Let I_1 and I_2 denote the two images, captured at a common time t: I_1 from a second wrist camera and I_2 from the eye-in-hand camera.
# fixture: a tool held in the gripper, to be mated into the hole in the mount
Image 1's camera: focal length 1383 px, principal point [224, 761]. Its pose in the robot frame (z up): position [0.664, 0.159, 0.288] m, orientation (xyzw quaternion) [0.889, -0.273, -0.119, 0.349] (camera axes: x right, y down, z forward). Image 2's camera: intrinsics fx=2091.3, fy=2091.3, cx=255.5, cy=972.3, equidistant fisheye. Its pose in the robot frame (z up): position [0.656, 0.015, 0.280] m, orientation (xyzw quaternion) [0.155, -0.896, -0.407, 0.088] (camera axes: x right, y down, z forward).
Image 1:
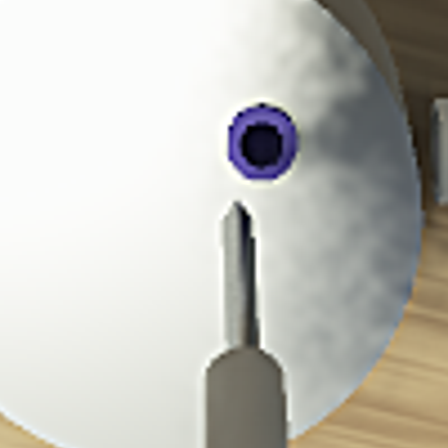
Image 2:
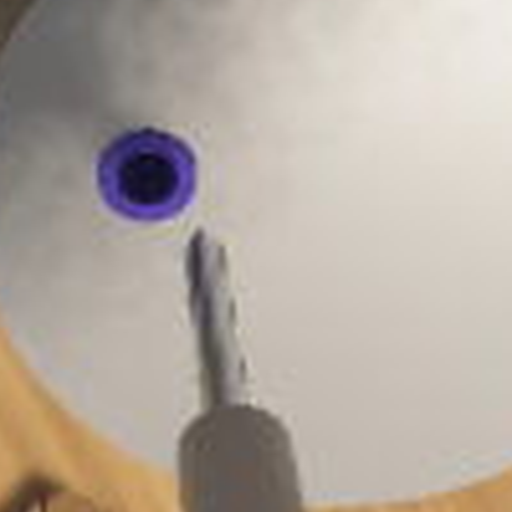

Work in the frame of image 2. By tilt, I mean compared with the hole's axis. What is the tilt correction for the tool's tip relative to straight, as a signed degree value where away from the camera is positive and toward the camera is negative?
-5°

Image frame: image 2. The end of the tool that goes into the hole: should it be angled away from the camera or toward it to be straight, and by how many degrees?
Toward the camera, 5°
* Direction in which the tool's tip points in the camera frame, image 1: [-0.01, -0.75, 0.66]

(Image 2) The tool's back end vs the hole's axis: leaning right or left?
Right

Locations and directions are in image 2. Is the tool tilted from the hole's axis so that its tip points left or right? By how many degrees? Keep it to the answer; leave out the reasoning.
3° left
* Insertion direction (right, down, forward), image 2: [-0.03, -0.76, 0.65]
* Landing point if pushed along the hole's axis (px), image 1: [237, 173]
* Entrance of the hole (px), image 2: [147, 179]
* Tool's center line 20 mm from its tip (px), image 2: [214, 327]
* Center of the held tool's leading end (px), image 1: [236, 201]
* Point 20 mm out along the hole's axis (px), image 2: [145, 284]
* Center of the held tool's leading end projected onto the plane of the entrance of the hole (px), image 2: [198, 182]
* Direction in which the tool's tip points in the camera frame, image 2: [-0.09, -0.70, 0.71]
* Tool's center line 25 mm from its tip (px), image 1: [241, 304]
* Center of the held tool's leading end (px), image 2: [199, 230]
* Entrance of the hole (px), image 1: [261, 145]
